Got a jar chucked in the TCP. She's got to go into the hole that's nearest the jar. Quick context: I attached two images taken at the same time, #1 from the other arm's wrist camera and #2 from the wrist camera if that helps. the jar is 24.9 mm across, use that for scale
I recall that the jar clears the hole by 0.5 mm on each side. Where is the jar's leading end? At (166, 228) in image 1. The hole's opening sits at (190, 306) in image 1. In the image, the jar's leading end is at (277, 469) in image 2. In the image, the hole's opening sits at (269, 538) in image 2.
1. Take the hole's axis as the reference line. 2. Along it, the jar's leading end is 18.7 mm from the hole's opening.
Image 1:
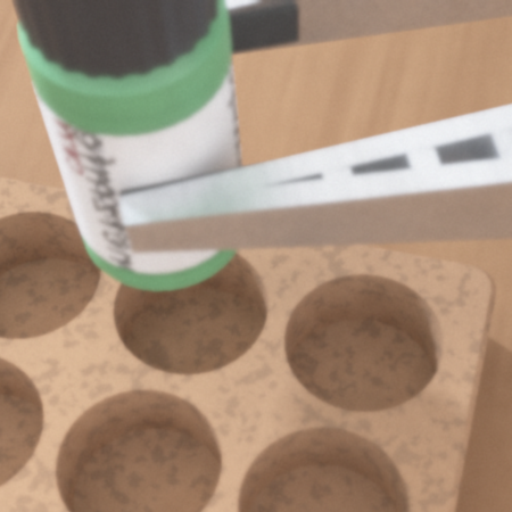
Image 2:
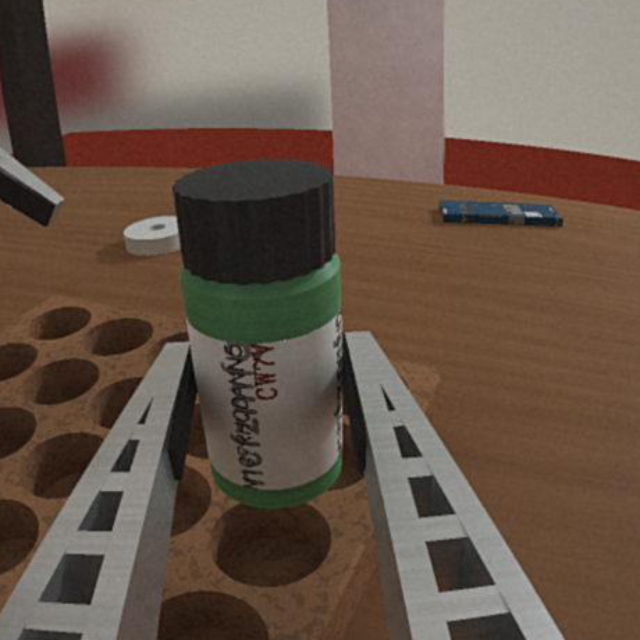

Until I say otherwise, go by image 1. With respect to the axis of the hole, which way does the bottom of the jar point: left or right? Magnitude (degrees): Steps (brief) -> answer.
Bottom at (166, 228)
30 mm back along its center line: (137, 90)
If it were straight, that would be at (138, 90)
The difference has a component of 0.9 px left
At about 7.79 px/mm, that's 0.9 / 7.79 = 0.1 mm
Its back end leans asin(0.1 / 30) = 0° that way
So: 0°

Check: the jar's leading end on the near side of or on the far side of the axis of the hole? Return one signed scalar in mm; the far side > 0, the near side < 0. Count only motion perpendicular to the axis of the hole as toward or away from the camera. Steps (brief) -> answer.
Image 1: bottom at (166, 228), hole at (190, 306)
Image 2: bottom at (277, 469), hole at (269, 538)
Let g be the gap along the axis, d the offset away from image 1's camera, and s the offset to the right in image 1
s ≈ -1.6 mm
In image 1 it looks 12.3 mm out along the axis: 0.54 g + 0.84 d + 0.01 s = 12.3
In image 2 it looks 13.2 mm out along the axis: 0.65 g - 0.07 d - 0.75 s = 13.2
Solving: g = 18.7 mm, d = 2.6 mm
So: +2.6

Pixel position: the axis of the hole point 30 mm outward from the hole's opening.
(170, 194)

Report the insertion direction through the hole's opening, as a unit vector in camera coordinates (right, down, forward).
[0.03, 0.45, 0.89]

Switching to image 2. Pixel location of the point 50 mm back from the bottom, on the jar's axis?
(255, 218)

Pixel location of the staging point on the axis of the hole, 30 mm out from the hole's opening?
(258, 429)

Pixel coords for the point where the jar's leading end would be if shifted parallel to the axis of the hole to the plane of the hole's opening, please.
(282, 532)

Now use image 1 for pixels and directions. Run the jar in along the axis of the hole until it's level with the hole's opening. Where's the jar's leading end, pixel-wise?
(179, 294)

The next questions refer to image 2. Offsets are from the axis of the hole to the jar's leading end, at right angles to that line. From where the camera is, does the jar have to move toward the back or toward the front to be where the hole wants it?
front

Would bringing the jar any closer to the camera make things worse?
No
